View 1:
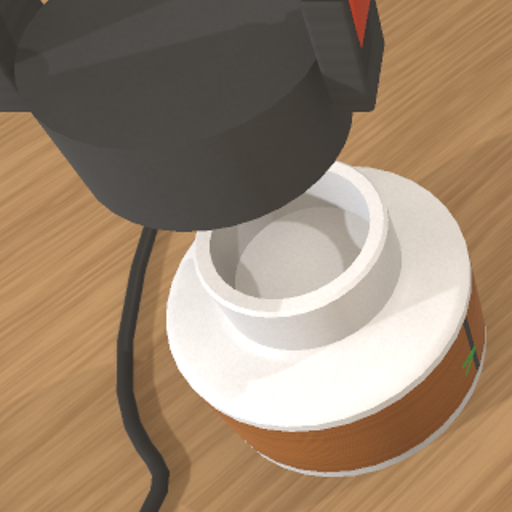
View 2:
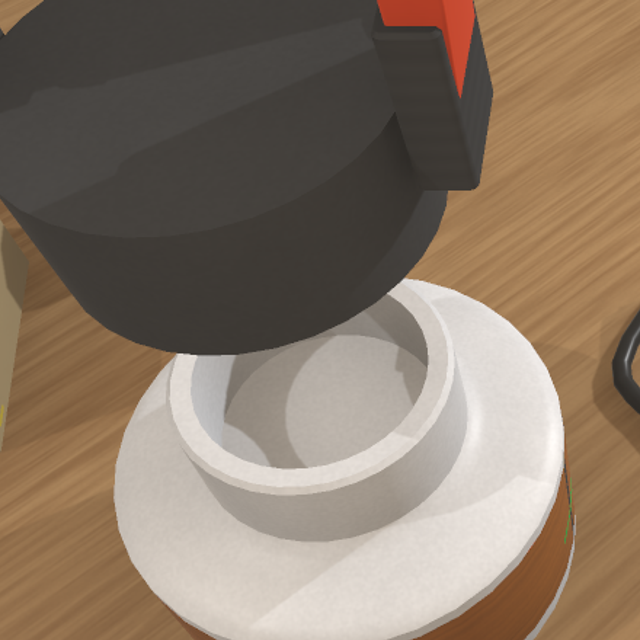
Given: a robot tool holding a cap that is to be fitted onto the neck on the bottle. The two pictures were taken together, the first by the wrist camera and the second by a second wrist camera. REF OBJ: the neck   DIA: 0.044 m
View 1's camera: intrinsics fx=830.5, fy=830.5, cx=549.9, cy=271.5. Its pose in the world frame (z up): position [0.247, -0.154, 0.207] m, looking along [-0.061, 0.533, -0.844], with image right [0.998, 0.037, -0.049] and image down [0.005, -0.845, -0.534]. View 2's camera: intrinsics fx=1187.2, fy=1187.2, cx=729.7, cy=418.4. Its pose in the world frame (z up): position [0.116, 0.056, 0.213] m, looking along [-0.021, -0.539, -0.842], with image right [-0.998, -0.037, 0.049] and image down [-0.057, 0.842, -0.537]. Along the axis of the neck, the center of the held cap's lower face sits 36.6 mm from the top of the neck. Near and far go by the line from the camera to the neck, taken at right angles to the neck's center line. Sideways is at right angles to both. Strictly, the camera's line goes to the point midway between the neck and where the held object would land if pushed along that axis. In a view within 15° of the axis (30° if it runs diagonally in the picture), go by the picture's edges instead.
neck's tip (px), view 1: (290, 230)
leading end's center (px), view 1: (218, 123)
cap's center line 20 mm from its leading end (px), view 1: (178, 40)
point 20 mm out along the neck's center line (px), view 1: (259, 173)
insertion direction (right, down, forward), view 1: [0.05, 0.53, 0.84]
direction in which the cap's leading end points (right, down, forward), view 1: [0.00, 0.54, 0.84]
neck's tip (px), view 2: (311, 369)
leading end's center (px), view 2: (257, 201)
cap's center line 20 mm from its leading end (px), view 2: (199, 83)
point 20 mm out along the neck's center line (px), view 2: (276, 288)
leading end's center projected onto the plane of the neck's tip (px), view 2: (323, 362)
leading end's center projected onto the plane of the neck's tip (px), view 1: (281, 235)
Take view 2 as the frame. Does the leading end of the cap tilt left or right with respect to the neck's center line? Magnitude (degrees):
right, 3°
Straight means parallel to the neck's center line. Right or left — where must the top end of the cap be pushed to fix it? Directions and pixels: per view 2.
It must be pushed to the right.
